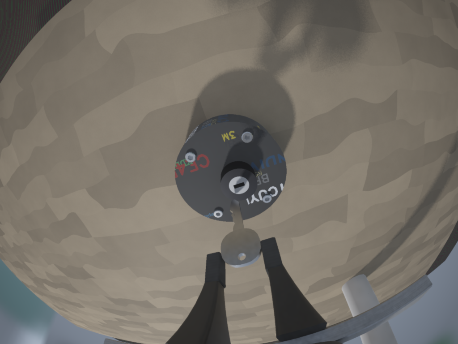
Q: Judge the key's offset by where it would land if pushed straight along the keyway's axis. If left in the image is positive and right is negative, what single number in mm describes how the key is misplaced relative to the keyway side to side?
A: +4.3 mm
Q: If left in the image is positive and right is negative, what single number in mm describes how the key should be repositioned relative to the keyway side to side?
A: -4.3 mm
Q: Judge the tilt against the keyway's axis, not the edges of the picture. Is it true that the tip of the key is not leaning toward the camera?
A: No
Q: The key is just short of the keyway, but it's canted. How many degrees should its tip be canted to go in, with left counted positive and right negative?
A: -3°
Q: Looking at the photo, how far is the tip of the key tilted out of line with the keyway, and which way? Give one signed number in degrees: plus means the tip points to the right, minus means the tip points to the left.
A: -3°
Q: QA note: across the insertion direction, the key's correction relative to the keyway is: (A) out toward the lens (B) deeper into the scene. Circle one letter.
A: A
